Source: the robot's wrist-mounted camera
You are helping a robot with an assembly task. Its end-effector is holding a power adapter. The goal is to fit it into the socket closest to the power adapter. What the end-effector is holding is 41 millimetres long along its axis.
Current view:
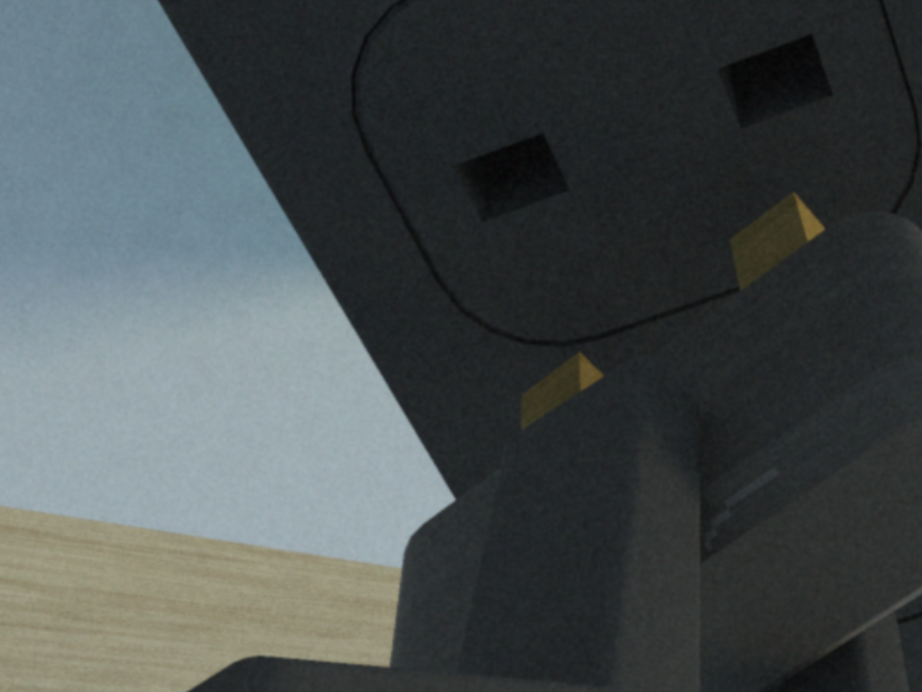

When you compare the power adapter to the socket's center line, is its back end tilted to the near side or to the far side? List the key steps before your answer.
Leading end at (668, 309)
30 mm back along its center line: (696, 536)
If it were straight, that would be at (686, 547)
The difference has a component of 10.4 px to the near side
At about 11.72 px/mm, that's 10.4 / 11.72 = 0.9 mm
Its back end leans asin(0.9 / 30) = 2° that way, so its leading end points to the far side
So: near side
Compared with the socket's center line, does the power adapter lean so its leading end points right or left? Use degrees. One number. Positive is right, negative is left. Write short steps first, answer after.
Leading end at (668, 309)
30 mm back along its center line: (696, 536)
If it were straight, that would be at (686, 547)
The difference has a component of 9.9 px right
At about 15.22 px/mm, that's 9.9 / 15.22 = 0.7 mm
Its back end leans asin(0.7 / 30) = 1° that way, so its leading end points left
So: -1
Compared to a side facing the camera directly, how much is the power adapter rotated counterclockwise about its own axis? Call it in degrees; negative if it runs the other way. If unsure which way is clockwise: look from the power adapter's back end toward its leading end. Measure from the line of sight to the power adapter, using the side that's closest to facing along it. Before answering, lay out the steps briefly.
Across its leading end, its midline runs from (538, 406) to (807, 206)
Square to the camera, that would run from (495, 330) to (841, 289)
So it's rolled about 33° counterclockwise
So: 33
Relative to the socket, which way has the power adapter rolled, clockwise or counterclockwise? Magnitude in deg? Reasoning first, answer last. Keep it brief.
Across its leading end, its midline runs from (538, 406) to (807, 206)
Matched to the socket, that would run from (508, 367) to (833, 250)
So it's rolled about 18° counterclockwise
So: 18° counterclockwise
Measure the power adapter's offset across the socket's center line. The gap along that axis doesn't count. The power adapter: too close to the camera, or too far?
Too far
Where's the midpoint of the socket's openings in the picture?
(642, 130)
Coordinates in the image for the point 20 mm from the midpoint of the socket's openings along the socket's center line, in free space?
(649, 258)
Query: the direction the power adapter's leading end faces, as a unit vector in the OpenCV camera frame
[-0.09, -0.55, 0.83]
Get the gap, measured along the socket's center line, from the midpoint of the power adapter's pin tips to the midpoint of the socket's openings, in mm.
3.5
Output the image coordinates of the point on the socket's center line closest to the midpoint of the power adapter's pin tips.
(643, 150)
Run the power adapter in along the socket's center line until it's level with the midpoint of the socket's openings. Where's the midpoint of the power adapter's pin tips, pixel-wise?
(667, 288)
